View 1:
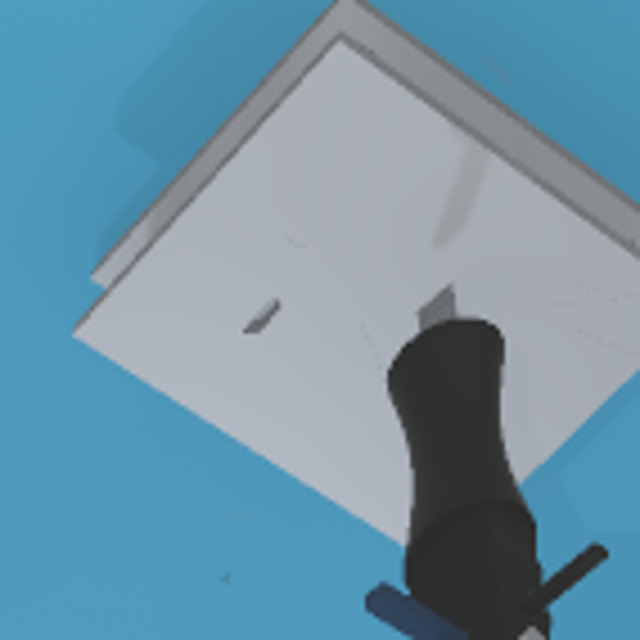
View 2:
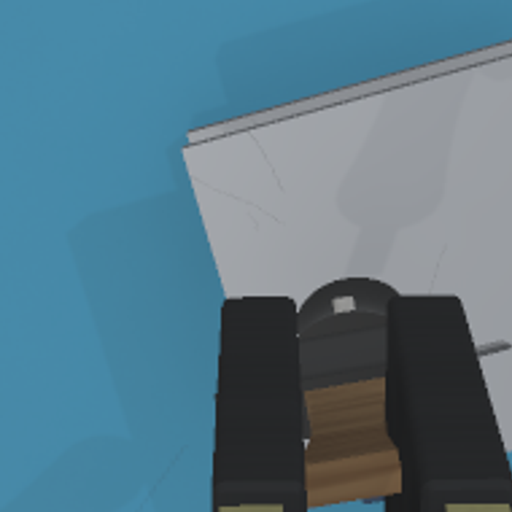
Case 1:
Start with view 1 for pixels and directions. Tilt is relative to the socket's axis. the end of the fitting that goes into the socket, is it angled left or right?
left
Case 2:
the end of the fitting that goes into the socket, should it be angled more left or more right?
right
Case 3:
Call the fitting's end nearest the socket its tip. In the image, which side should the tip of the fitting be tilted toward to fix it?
Right
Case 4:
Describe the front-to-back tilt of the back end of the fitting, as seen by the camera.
Leaning away from the camera
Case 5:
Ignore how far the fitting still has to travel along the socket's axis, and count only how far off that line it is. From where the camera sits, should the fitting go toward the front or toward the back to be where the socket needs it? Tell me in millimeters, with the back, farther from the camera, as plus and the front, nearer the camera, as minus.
+5.8 mm
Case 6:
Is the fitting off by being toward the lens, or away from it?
Toward the lens, 5.8 mm.
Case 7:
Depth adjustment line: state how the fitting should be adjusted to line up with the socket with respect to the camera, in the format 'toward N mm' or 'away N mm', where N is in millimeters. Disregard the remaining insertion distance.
away 5.8 mm
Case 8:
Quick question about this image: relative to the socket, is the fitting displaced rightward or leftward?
It's displaced rightward.
